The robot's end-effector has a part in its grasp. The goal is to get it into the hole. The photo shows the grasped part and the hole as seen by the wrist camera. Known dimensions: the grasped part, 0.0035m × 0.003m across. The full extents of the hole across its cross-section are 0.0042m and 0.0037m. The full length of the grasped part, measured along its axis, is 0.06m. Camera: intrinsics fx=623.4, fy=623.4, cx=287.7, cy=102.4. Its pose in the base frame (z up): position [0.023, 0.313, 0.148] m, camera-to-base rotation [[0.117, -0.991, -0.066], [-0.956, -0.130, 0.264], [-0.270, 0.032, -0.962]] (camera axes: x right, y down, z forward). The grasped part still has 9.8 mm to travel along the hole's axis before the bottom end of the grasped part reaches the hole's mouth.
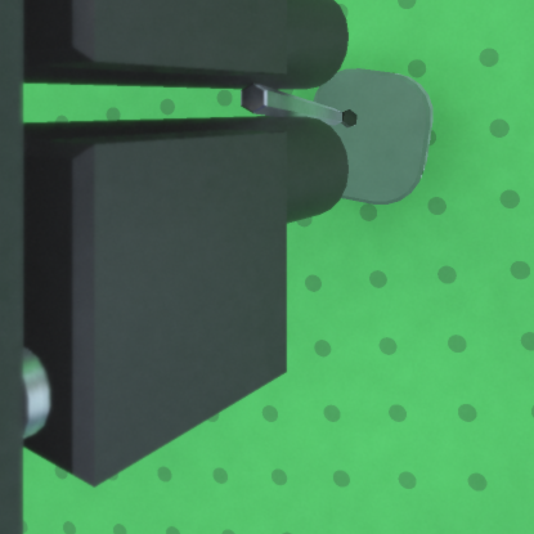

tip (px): (335, 117)
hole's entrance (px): (348, 118)
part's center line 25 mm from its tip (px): (312, 111)
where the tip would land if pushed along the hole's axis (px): (343, 114)
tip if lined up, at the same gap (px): (339, 121)
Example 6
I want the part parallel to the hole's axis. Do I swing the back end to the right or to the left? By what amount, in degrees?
2.6° left
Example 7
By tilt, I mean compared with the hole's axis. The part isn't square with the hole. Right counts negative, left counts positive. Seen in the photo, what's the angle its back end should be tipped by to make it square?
2.6°
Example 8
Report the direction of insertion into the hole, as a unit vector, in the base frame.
[0.00, 0.00, -1.00]
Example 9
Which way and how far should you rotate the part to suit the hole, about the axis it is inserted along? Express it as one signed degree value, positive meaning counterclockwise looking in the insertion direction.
-8.6°
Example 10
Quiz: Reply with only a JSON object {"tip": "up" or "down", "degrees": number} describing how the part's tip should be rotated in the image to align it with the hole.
{"tip": "up", "degrees": 5.2}
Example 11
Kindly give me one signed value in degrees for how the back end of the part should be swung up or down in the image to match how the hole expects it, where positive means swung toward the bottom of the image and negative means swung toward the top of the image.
+5.2°
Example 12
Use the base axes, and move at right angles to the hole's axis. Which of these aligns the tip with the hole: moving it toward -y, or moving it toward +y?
-y
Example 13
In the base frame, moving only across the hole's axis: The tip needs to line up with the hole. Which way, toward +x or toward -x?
-x
